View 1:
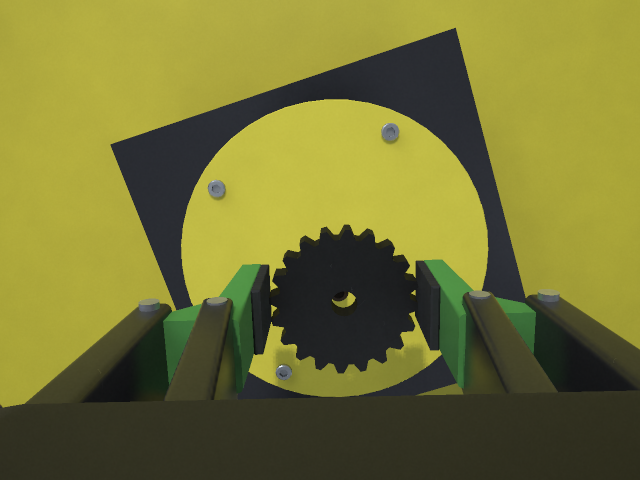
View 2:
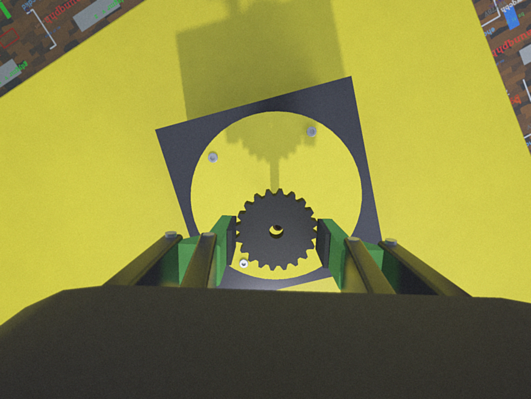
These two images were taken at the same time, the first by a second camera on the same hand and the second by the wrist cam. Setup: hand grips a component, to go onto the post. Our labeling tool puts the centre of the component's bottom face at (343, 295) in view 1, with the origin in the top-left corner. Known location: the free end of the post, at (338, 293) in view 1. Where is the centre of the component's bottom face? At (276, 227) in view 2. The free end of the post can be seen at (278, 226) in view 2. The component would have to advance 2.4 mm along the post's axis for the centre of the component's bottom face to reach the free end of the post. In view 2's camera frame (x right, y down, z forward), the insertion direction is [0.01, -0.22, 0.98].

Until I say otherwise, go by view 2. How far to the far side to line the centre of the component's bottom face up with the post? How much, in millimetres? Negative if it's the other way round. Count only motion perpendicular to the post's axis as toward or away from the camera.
0.2
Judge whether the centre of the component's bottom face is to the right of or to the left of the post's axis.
left
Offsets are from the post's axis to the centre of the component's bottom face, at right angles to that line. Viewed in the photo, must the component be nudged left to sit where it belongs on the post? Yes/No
No
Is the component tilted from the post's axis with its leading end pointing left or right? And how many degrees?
0°
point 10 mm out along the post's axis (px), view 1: (339, 304)
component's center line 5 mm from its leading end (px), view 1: (343, 300)
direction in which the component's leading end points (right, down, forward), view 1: [0.01, -0.22, 0.98]
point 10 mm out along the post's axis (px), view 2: (279, 231)
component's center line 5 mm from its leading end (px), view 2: (276, 230)
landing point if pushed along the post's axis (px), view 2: (275, 226)
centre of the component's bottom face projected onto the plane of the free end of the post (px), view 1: (343, 292)
